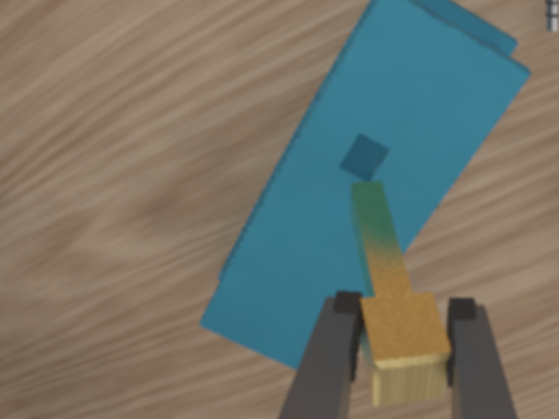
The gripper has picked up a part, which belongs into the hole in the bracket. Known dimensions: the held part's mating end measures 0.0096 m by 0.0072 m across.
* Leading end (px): (365, 197)
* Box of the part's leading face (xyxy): [350, 180, 381, 214]
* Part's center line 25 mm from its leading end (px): (383, 273)
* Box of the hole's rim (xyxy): [338, 132, 390, 183]
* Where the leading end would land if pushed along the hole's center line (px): (368, 178)
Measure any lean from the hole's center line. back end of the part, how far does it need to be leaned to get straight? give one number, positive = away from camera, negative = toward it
-6°
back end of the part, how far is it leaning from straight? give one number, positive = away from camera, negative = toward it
+6°
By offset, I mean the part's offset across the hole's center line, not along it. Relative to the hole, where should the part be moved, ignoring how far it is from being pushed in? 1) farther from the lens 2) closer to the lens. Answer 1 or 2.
2
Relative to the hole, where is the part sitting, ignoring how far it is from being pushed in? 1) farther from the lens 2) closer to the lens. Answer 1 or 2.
1
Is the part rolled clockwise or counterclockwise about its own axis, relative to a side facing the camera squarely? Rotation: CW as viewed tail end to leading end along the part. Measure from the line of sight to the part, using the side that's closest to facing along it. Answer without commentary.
Clockwise
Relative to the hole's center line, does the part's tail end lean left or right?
Right
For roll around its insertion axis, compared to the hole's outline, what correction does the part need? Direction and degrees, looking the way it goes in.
Clockwise 27°
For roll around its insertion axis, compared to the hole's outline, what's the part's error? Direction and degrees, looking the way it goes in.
Counterclockwise 27°
